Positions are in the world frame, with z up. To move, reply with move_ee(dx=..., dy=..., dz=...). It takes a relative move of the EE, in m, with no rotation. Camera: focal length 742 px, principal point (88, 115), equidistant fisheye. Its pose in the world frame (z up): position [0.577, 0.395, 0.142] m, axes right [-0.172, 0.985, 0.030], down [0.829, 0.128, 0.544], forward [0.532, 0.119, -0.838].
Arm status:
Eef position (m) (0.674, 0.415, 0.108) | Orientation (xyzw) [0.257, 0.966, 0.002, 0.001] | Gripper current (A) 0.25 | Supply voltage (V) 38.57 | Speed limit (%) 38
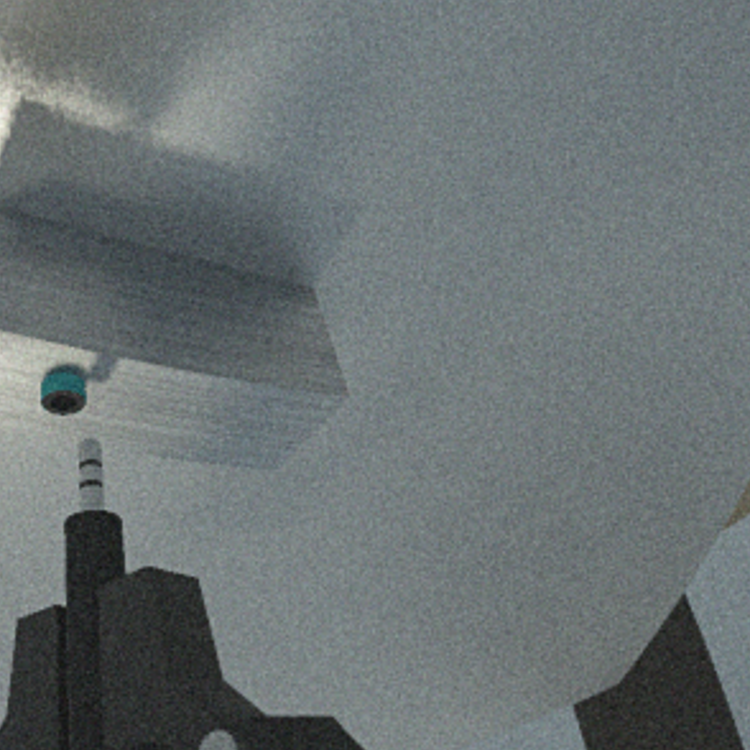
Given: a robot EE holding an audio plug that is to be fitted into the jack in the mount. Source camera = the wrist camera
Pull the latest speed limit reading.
38%

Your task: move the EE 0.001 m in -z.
move_ee(dx=0.000, dy=0.000, dz=-0.001)
